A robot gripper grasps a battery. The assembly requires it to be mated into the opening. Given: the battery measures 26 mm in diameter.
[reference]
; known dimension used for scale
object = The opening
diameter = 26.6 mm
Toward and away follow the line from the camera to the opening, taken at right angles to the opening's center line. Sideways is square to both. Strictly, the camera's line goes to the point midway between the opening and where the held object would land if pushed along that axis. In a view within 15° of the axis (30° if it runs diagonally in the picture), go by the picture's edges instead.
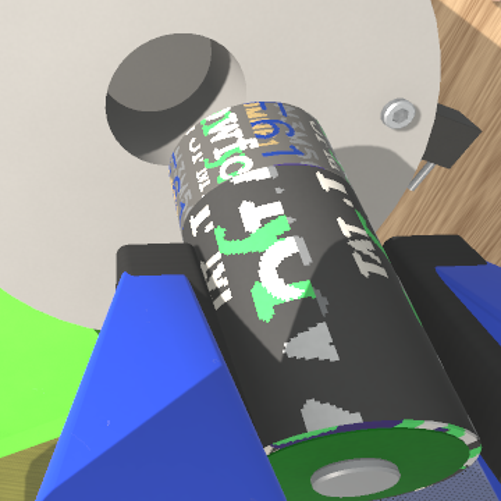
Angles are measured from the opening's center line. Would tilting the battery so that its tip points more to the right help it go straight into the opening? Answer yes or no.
no
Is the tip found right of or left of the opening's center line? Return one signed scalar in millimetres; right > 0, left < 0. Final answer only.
6
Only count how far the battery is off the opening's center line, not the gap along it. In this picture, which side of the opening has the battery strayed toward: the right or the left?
It has strayed toward the right.
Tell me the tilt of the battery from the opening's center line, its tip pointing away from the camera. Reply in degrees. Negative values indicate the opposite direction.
-14
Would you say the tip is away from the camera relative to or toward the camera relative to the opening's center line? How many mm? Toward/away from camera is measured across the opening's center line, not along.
9 mm away
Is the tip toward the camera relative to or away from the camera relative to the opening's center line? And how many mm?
9 mm away
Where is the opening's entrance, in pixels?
[175, 103]
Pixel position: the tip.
[245, 160]
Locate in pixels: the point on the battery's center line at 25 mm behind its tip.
[287, 283]
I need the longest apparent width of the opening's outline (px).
144
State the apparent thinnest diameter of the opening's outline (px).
128
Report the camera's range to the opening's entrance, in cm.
11.4 cm
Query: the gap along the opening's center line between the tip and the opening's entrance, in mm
15
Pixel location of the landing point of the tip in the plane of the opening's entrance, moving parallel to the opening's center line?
[223, 125]
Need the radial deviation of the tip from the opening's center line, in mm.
11
